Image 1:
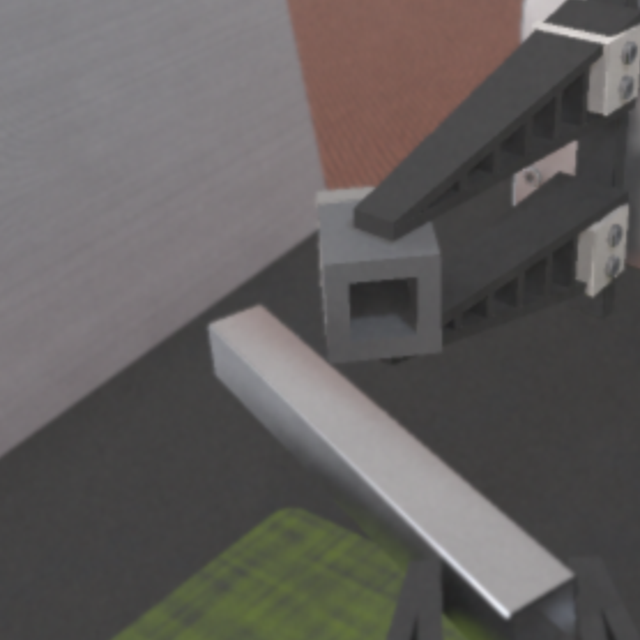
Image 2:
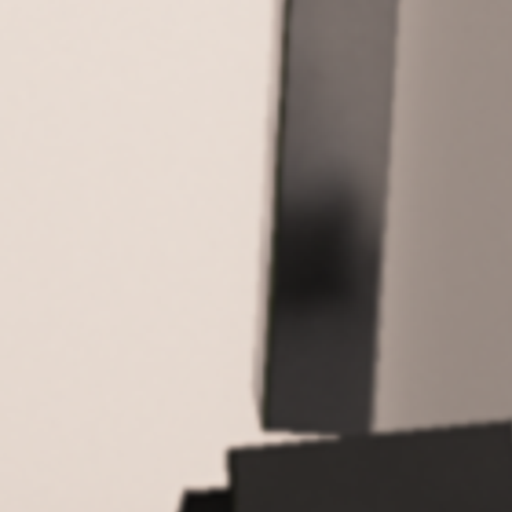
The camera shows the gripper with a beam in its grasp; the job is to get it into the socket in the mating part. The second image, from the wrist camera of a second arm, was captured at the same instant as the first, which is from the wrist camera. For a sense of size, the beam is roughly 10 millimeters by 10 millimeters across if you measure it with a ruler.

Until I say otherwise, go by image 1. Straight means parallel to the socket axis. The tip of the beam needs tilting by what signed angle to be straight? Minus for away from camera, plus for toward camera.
+7°
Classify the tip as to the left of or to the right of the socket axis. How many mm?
25 mm left
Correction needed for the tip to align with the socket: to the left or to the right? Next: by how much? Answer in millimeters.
25 mm right
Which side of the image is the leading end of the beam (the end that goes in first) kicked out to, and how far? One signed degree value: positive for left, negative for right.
25°
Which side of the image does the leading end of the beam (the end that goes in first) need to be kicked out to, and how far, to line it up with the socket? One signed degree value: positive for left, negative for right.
-25°
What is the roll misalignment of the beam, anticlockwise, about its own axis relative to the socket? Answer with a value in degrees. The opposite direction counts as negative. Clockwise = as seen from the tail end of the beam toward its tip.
2
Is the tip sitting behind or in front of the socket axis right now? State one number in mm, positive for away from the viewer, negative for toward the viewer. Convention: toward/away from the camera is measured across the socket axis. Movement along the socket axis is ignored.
1
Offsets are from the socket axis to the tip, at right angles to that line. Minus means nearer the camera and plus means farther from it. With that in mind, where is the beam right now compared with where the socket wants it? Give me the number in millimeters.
+1 mm
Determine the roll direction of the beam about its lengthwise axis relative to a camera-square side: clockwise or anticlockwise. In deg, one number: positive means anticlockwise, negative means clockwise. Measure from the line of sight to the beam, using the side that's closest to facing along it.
-32
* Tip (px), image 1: (239,340)
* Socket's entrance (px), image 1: (384,309)
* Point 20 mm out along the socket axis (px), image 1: (396,381)
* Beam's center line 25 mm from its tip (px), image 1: (307,404)
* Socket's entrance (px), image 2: (360,435)
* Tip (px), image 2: (311,409)
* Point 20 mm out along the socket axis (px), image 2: (330,164)
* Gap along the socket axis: 3 mm
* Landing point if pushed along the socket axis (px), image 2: (315,443)
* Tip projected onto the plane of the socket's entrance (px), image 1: (239,331)
